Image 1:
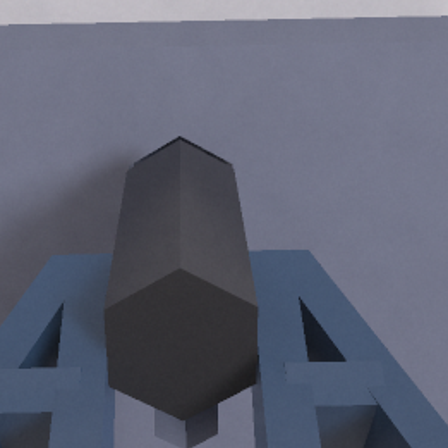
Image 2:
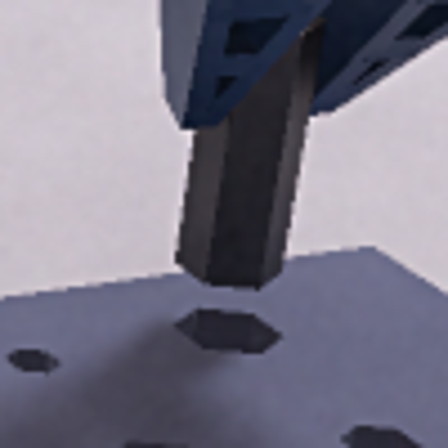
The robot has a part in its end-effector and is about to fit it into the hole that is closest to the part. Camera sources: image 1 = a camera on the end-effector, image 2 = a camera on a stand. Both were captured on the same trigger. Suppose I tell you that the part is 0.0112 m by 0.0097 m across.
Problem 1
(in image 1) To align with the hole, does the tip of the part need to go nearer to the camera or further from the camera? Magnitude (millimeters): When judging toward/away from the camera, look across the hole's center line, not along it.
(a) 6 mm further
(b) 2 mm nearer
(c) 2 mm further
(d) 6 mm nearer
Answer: c
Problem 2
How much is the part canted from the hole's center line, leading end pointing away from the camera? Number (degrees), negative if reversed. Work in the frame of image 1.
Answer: -1
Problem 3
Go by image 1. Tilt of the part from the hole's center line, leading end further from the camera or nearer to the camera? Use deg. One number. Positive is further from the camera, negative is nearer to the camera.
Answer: -1
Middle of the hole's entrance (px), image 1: (181, 193)
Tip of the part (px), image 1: (181, 198)
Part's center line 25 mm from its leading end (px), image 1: (181, 328)
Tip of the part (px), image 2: (228, 267)
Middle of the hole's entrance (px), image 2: (228, 330)
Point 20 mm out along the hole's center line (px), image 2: (257, 151)
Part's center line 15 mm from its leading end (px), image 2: (250, 132)
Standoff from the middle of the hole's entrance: 6 mm
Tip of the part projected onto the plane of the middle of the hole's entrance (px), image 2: (219, 324)
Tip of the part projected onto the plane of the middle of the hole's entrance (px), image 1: (180, 177)
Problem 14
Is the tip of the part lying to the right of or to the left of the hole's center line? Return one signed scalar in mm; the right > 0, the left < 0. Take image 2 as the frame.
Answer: -1
